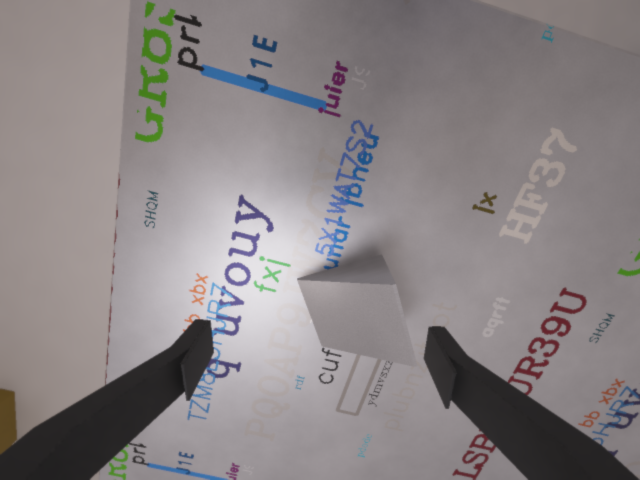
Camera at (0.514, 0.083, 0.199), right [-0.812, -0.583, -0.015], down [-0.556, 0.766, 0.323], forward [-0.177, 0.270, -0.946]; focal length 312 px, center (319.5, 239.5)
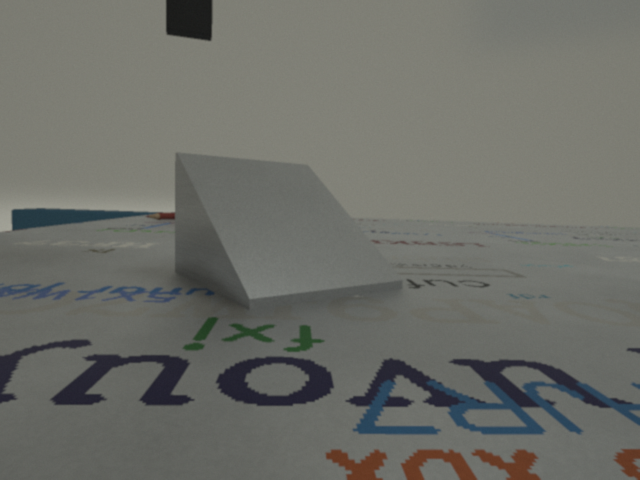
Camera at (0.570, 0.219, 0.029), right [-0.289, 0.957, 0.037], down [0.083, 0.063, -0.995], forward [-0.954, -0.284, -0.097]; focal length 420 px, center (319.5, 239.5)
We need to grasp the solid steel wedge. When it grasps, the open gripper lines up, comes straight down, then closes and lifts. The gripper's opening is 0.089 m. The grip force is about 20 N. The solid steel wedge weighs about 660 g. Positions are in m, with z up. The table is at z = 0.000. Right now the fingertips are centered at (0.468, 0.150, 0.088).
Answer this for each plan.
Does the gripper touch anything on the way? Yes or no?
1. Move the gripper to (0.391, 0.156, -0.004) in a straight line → Yes
